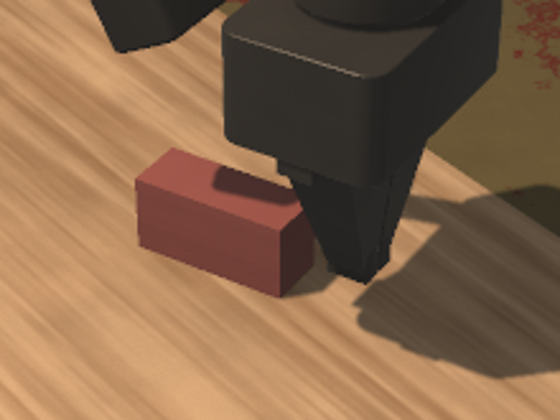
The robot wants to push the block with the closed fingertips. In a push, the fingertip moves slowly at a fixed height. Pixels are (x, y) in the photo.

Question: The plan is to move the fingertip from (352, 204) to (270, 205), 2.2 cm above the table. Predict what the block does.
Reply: It slides, and turns clockwise by about 25° (seen from above).
